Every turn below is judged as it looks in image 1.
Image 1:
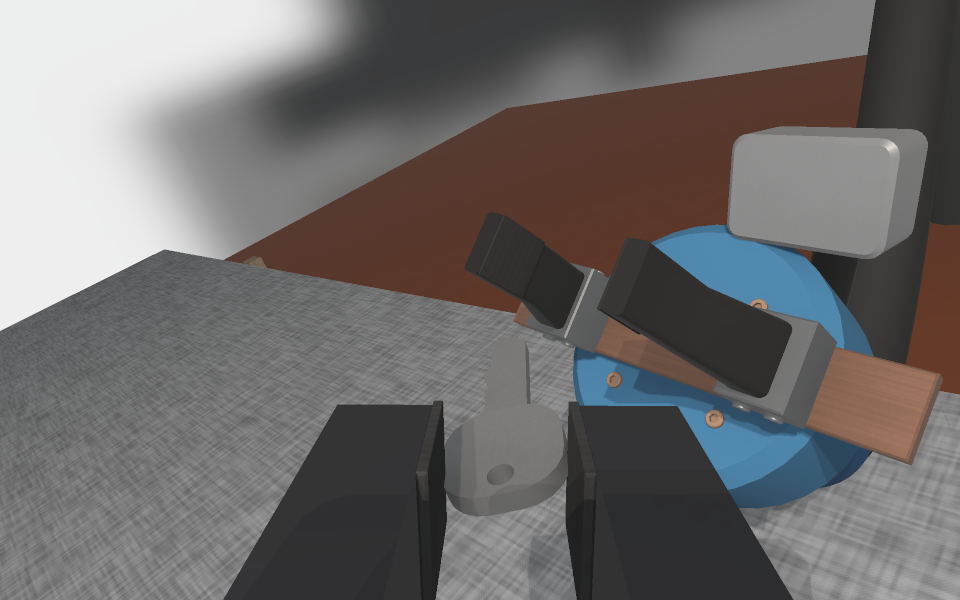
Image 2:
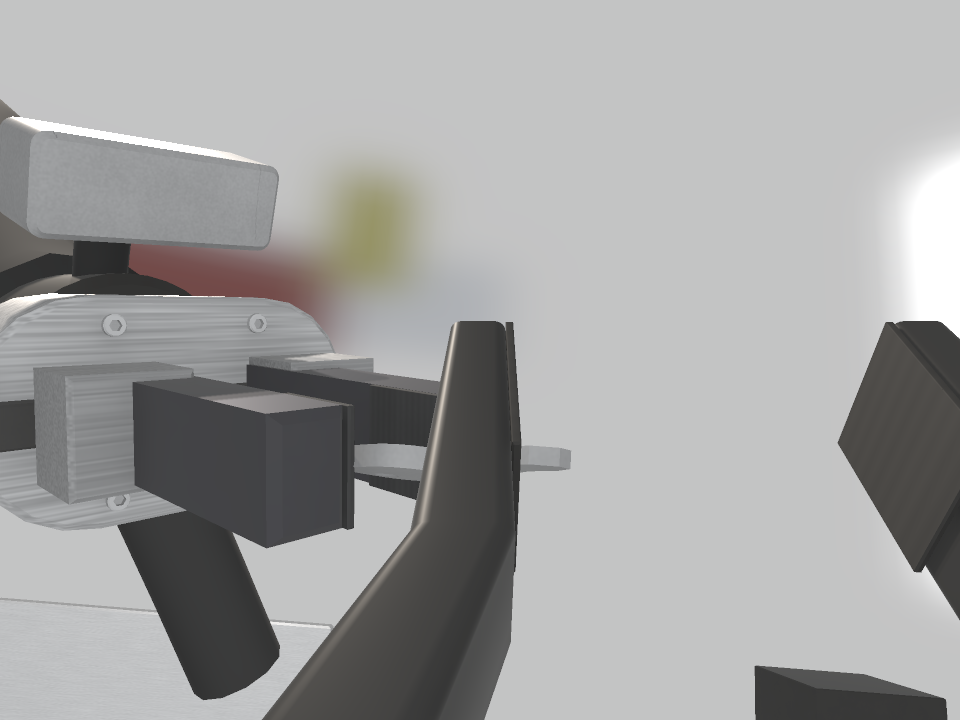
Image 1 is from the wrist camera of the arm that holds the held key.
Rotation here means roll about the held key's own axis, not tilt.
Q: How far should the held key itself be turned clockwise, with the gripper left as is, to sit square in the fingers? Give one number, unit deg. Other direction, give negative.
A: +17
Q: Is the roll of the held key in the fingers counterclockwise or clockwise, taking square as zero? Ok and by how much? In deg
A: counterclockwise, 17°
